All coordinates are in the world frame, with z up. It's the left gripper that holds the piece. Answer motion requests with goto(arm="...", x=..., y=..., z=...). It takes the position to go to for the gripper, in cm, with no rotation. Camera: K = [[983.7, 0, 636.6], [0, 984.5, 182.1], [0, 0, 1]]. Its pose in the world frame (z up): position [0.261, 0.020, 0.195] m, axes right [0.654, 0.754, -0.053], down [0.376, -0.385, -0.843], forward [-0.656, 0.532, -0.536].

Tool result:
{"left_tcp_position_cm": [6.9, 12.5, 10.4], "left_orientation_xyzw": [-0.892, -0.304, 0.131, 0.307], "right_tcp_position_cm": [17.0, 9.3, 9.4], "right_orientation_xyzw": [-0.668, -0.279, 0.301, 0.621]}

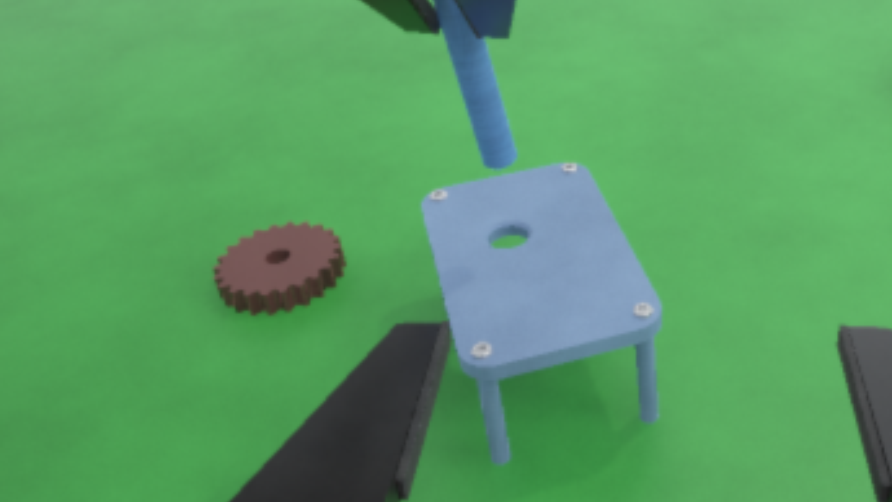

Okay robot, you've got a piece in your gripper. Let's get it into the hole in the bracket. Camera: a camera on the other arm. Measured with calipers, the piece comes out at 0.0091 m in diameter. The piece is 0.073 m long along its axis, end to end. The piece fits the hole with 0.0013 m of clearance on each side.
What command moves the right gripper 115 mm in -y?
goto(arm="right", x=17.0, y=-2.2, z=9.4)
